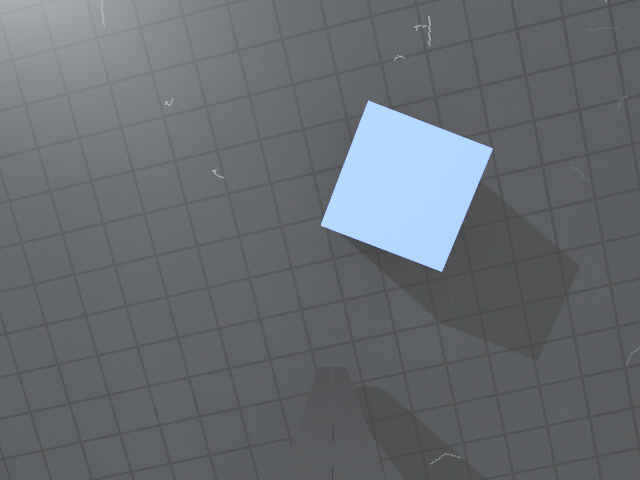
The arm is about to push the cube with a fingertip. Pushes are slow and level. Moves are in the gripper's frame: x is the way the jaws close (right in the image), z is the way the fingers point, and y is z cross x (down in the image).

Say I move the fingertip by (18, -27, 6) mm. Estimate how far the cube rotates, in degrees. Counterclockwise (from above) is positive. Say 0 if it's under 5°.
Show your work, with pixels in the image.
The push goes from (332, 376) to (420, 242).
In the image, it goes mostly up.
The center of mass is at (396, 188). Projected to the push's height, it's at (392, 189).
The push's line passes right of the center of mass.
Pushing up, right of the center of mass, turns it counterclockwise.
Answer: 18
